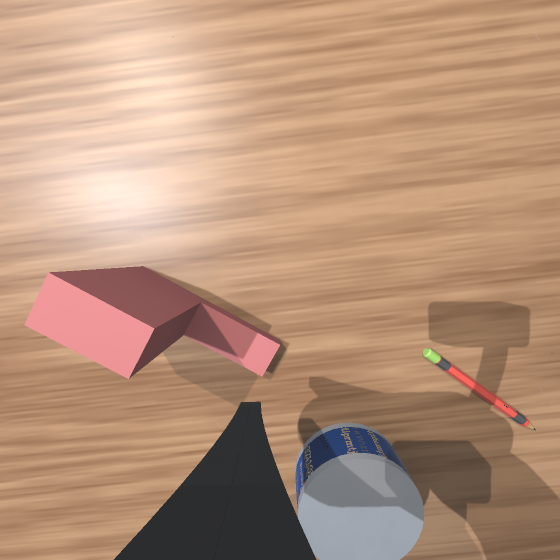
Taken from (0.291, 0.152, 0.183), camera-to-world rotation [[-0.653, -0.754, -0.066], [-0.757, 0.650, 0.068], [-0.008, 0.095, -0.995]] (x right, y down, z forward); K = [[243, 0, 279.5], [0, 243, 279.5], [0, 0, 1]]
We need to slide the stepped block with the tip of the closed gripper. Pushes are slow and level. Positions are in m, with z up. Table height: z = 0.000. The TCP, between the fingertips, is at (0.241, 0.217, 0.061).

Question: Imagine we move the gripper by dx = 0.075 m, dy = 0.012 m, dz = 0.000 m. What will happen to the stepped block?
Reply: It slides, and turns counterclockwise by about 10° (seen from above).
